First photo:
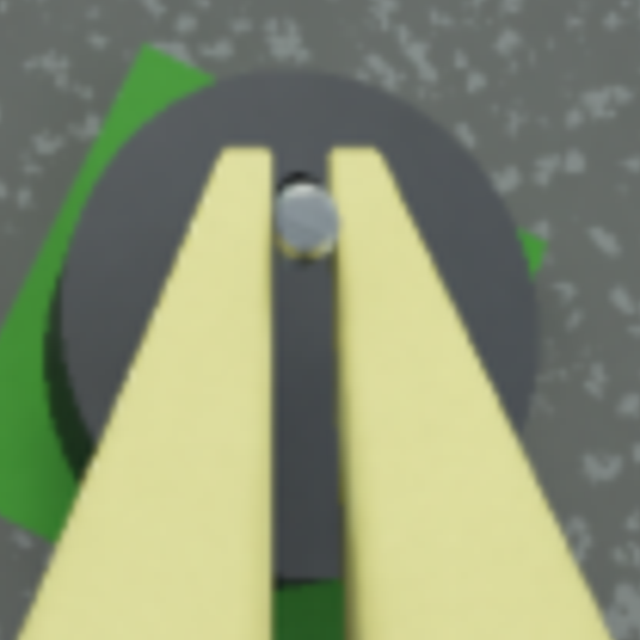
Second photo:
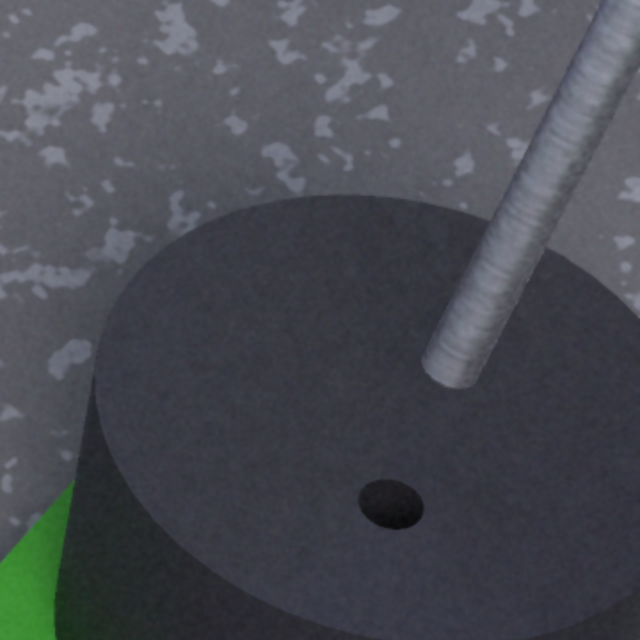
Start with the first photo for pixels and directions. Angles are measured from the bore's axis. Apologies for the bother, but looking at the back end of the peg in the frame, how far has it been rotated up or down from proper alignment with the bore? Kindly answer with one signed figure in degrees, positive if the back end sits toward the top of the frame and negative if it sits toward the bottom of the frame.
-10.4°
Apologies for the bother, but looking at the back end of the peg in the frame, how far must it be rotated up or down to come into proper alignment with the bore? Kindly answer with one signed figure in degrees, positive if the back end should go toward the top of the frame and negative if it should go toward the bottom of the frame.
+10.4°
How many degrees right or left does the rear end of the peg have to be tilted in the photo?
10.4° right.
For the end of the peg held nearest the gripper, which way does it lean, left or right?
left
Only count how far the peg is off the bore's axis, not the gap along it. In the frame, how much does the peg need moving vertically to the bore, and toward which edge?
5.9 mm, toward the top edge
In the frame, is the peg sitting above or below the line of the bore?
Below
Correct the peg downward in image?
No
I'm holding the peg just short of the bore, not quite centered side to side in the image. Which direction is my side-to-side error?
Leftward.
